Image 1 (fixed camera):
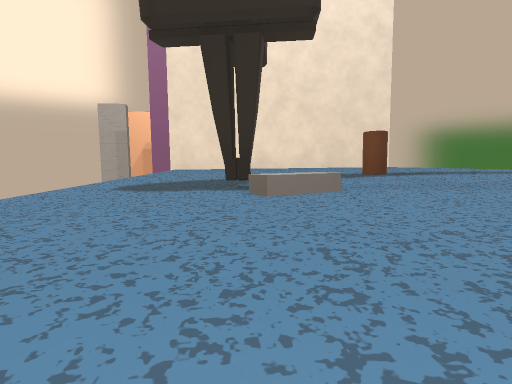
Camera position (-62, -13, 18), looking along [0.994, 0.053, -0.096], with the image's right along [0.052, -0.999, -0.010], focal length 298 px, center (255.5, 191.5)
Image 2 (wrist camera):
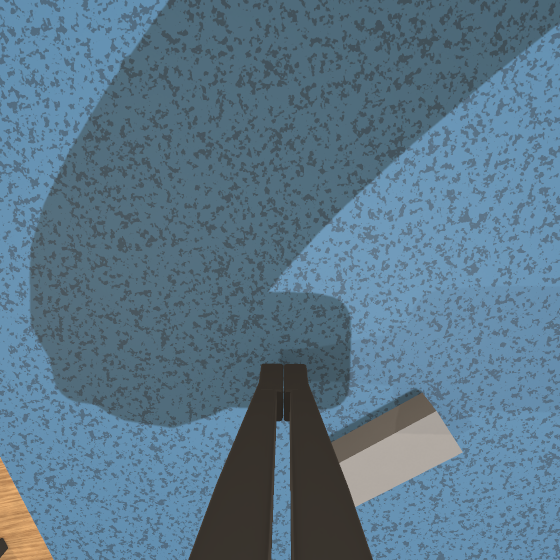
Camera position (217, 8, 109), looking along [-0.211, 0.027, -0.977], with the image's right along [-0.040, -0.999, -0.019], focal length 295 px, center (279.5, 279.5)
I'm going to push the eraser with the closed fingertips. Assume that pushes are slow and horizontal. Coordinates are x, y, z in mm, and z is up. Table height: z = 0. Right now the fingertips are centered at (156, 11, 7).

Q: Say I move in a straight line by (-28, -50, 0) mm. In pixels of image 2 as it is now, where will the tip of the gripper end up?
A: (411, 437)

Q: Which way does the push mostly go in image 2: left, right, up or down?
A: right

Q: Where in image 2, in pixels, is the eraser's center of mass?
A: (382, 452)

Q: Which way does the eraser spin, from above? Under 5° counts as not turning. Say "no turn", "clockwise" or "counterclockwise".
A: clockwise
